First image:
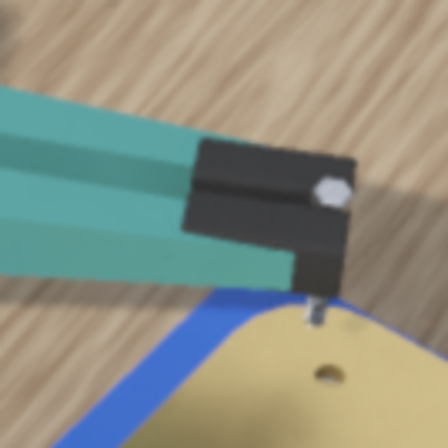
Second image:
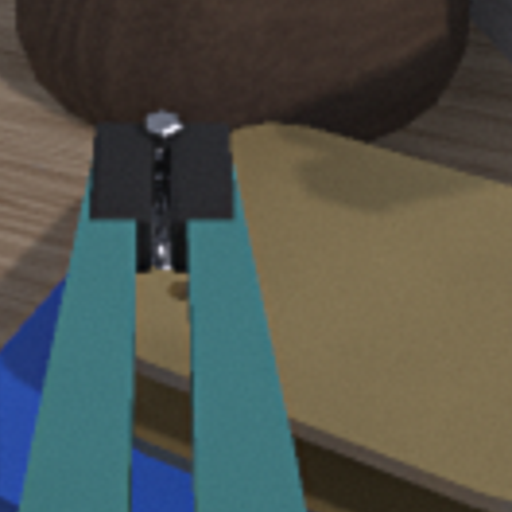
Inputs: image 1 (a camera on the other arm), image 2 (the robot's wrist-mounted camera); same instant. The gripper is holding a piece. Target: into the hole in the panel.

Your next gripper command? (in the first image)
Move the piece 0.0032 m to the right and 0.0029 m nearer to the camera. Then push it straight in.
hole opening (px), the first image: (329, 375)
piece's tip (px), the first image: (314, 320)
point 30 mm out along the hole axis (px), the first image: (353, 224)
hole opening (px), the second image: (182, 290)
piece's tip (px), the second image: (162, 264)
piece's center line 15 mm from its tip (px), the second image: (162, 180)
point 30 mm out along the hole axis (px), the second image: (183, 124)
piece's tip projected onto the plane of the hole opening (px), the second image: (162, 304)
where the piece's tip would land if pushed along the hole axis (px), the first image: (309, 357)
